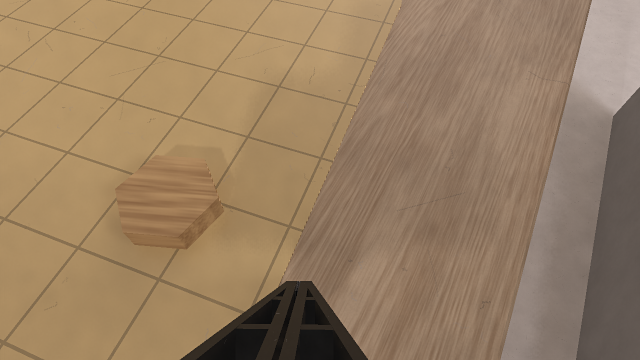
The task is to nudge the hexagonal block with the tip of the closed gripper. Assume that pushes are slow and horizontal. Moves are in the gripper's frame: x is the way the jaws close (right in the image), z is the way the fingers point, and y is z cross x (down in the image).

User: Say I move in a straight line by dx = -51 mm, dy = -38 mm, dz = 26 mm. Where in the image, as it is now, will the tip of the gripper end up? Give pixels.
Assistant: (198, 204)

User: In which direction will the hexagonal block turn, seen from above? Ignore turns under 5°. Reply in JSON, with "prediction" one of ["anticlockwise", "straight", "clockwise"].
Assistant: {"prediction": "anticlockwise"}
